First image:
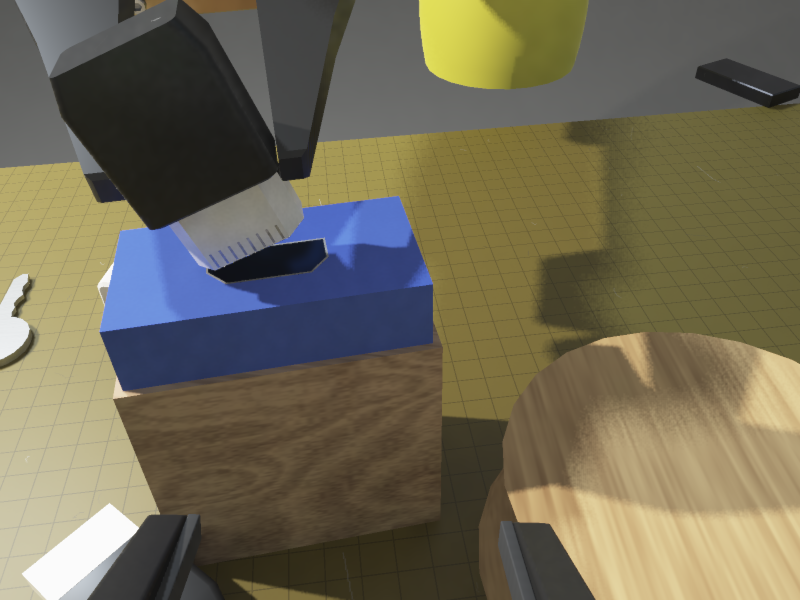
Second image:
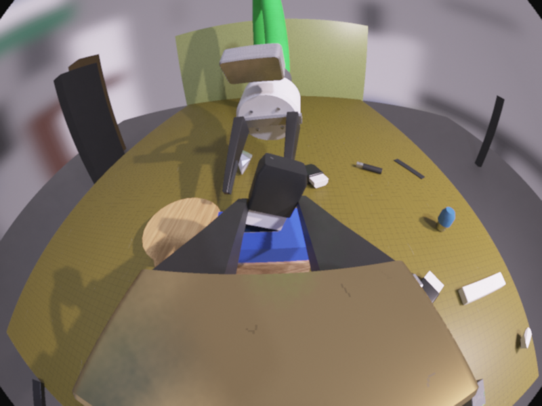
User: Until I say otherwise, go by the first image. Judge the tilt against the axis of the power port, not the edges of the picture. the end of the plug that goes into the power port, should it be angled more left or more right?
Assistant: left
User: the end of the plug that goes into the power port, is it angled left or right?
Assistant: right
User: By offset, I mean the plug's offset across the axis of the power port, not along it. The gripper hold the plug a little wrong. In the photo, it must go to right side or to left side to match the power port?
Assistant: Right side
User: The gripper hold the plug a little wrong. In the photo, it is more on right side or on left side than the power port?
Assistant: Left side
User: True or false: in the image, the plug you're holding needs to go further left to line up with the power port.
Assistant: False
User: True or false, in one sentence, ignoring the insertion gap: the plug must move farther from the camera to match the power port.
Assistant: False, it must not move farther from the camera.
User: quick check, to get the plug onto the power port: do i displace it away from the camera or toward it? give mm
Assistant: toward the camera, 1 mm
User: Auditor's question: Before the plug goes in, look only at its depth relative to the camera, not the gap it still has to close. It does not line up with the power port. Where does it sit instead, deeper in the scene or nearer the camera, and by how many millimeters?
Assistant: Deeper in the scene, 1 mm
